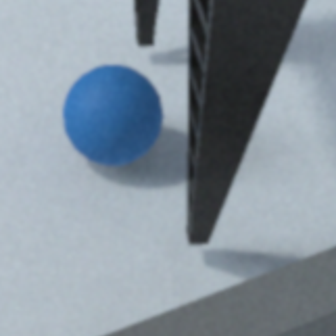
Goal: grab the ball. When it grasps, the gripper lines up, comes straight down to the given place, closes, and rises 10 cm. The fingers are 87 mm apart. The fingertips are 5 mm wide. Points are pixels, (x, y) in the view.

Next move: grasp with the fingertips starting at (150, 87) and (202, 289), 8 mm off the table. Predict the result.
A finger catches its edge, and pushes it aside.
